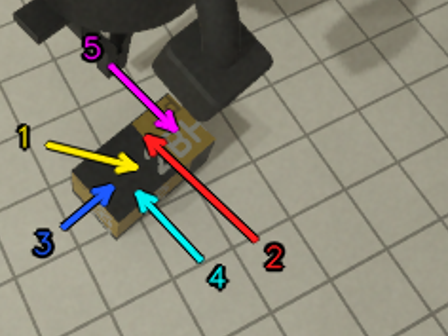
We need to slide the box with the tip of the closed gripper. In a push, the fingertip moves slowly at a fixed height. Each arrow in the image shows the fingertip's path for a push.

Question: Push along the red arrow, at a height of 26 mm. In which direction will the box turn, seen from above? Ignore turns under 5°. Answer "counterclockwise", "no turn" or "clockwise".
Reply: counterclockwise
